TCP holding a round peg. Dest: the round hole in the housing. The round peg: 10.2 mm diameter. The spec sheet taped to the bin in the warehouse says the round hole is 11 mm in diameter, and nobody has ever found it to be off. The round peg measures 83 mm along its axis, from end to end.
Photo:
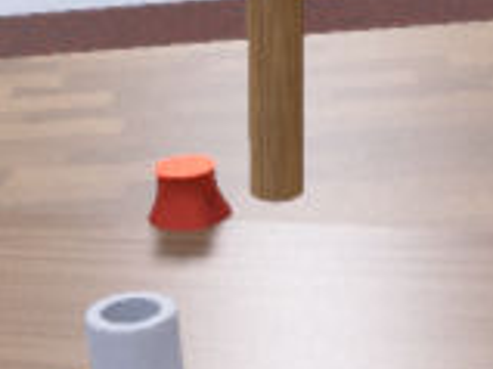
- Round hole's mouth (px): [130, 310]
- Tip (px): [276, 190]
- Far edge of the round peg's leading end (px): [274, 179]
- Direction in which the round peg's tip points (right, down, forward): [0.04, 0.91, 0.42]
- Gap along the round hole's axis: 10.9 mm
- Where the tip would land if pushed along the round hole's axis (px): [280, 244]
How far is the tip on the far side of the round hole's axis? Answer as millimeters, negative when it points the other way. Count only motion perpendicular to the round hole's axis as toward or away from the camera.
23.8
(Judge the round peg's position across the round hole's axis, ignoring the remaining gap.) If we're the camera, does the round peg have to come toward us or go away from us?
toward us
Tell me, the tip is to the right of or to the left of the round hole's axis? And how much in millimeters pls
Right, 28.7 mm
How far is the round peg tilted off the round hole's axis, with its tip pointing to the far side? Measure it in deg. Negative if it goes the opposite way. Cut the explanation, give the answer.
6
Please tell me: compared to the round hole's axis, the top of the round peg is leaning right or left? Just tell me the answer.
Right
